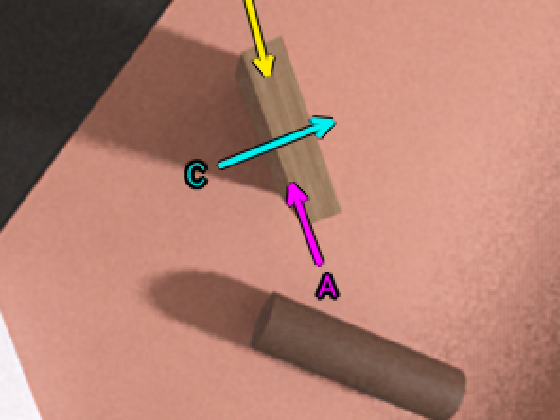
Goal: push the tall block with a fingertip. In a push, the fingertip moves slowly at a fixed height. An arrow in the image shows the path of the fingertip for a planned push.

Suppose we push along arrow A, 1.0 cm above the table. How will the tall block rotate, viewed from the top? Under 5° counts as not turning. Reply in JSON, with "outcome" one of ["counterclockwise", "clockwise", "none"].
{"outcome": "none"}

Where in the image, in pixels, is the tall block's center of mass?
(279, 132)

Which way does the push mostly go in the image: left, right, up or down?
up

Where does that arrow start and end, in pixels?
From (319, 262) to (292, 186)
